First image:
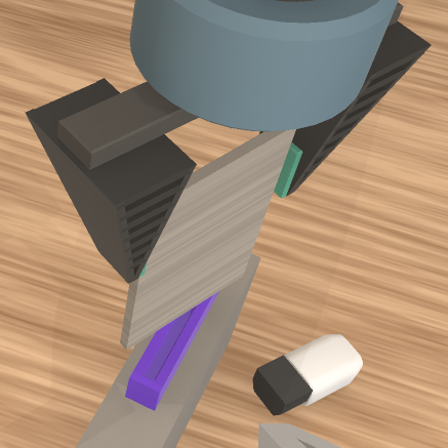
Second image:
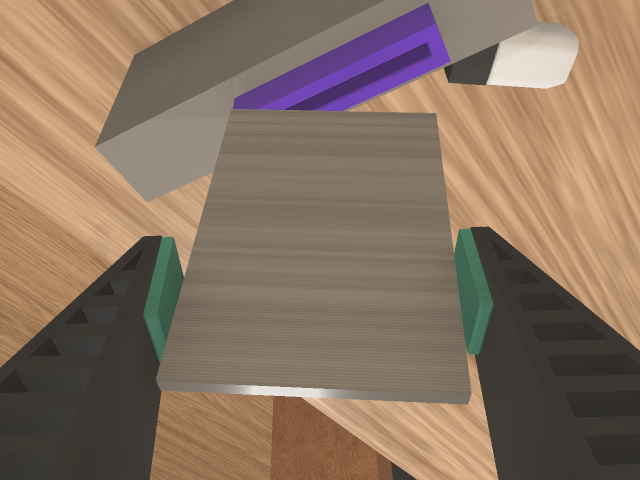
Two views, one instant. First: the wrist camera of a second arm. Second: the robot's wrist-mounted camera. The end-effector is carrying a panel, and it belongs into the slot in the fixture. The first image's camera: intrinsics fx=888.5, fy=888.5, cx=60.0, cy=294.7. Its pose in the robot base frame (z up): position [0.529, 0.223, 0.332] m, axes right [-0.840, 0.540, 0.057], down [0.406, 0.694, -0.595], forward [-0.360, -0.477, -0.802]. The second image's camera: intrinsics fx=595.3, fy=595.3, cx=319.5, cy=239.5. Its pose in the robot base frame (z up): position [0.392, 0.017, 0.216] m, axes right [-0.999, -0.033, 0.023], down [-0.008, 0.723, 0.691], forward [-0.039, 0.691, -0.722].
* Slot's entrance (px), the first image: (179, 322)
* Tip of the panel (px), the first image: (182, 308)
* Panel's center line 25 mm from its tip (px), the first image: (193, 270)
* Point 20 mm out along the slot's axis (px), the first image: (189, 288)
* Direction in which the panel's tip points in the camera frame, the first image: [-0.02, 0.52, 0.85]
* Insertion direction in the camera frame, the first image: [-0.06, 0.60, 0.80]
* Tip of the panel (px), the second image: (332, 116)
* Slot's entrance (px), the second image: (337, 92)
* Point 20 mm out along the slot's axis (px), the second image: (340, 134)
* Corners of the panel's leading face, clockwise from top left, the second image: (231, 108), (436, 112), (434, 124), (233, 119)
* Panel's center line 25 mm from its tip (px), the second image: (327, 179)
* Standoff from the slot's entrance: 10.4 mm
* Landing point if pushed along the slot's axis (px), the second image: (331, 95)
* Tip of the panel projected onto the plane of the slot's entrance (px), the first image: (178, 325)
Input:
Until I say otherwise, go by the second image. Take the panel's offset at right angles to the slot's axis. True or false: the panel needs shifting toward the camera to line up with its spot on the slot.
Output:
True
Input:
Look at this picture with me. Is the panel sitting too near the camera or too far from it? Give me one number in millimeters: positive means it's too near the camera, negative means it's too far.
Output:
-0.7 mm
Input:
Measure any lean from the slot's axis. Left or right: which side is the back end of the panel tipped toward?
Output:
Left
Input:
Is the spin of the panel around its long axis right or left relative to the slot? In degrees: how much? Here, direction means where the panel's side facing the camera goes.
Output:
26 degrees right
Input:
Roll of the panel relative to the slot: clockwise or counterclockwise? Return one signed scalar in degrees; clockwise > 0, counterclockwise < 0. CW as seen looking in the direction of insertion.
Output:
26
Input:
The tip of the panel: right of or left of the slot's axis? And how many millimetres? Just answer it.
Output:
1.6 mm left
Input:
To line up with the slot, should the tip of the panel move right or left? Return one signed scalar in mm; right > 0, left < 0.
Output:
1.6
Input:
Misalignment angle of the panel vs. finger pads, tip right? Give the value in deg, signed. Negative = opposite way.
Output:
5
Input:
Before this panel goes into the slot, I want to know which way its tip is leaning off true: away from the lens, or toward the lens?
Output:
Toward the lens
